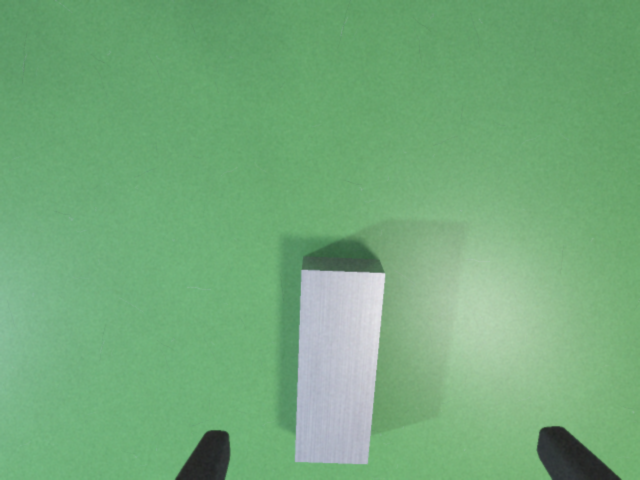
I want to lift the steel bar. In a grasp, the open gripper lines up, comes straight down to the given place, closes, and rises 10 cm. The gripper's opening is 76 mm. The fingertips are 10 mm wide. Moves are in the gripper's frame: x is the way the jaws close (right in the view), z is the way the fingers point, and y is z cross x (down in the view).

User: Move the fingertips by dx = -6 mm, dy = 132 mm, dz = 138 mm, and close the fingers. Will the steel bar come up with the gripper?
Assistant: No.

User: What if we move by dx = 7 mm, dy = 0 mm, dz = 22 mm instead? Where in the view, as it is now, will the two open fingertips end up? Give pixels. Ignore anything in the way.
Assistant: (267, 390) and (527, 387)

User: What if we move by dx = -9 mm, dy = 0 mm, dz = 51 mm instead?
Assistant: (230, 341) and (444, 338)

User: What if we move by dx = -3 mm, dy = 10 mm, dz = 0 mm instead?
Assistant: (220, 476) and (520, 472)
